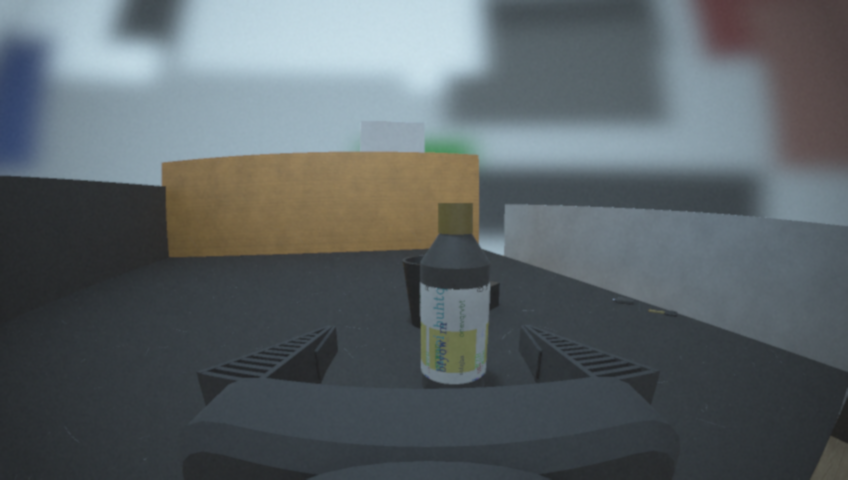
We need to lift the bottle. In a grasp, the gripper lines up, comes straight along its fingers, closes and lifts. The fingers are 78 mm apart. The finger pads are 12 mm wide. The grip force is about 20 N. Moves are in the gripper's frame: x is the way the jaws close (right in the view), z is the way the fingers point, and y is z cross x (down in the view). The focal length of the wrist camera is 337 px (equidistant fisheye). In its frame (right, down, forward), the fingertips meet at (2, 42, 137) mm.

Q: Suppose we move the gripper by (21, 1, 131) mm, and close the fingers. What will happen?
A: It's held firmly, and lifts cleanly.

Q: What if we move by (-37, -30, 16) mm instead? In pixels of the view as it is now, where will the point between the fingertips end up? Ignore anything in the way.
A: (345, 263)

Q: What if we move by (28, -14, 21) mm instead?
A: (487, 293)
